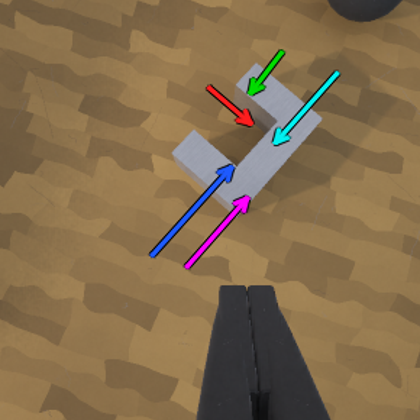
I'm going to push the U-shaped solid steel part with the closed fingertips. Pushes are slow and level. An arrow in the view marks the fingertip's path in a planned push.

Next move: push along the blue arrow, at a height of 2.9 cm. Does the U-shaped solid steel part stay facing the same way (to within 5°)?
Yes.
